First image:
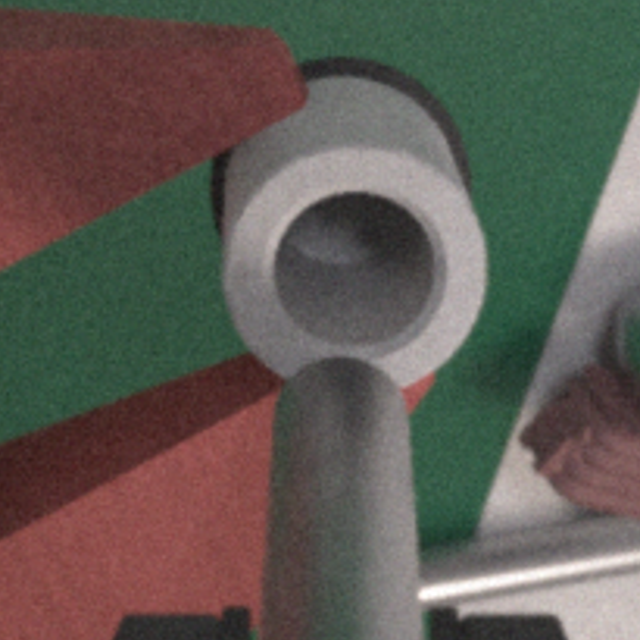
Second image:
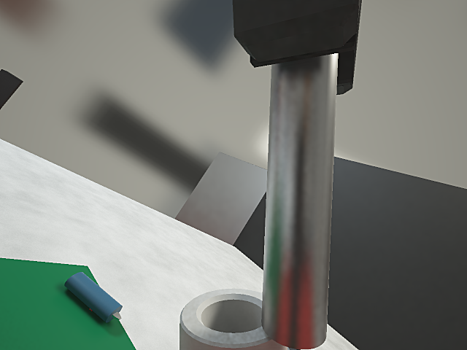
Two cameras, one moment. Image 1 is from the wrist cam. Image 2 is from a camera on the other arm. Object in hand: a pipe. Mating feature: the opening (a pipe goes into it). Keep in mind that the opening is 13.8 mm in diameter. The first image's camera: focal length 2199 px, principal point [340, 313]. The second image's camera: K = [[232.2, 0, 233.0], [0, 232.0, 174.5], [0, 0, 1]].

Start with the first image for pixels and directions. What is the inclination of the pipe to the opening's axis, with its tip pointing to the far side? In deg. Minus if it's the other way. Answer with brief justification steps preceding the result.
If it were straight, the pipe would be seen about 21° from end-on
It's seen about 24° from end-on
Its back end leans 24 - 21 = 3° to the far side, so its tip points to the near side
Final answer: -3
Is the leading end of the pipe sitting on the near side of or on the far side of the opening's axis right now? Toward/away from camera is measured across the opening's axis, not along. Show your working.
The first image: tip at [340, 419], opening at [354, 273]
The second image: tip at [292, 325], opening at [233, 310]
Let g be the gap along the axis, d the offset away from the first image's camera, and s the offset to the right in the first image
s ≈ -3.0 mm
In the first image it looks 12.0 mm out along the axis: 0.29 g + 0.96 d + 0.03 s = 12.0
In the second image it looks -2.5 mm out along the axis: 0.89 g - 0.14 d + 0.43 s = -2.5
Solving: g = 0.6 mm, d = 12.4 mm
Final answer: far side
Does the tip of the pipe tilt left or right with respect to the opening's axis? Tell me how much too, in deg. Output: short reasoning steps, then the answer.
Tip at [340, 419]
30 mm back along its center line: [340, 587]
If it were straight, that would be at [357, 563]
The difference has a component of 20.6 px left
At about 13.72 px/mm, that's 20.6 / 13.72 = 1.5 mm
Its back end leans asin(1.5 / 30) = 3° that way, so its tip points right
Final answer: 3 degrees right
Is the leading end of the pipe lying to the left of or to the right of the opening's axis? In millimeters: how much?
3.0 mm left
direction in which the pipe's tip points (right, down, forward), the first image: [0.00, -0.36, 0.93]
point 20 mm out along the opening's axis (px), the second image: [233, 215]
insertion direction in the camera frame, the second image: [0.00, 1.00, -0.06]
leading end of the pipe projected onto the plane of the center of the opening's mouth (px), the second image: [292, 329]
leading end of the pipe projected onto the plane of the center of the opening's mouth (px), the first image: [339, 416]
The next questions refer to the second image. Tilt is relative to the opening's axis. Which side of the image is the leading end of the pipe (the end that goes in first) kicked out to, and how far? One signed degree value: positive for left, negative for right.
3°
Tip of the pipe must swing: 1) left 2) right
2
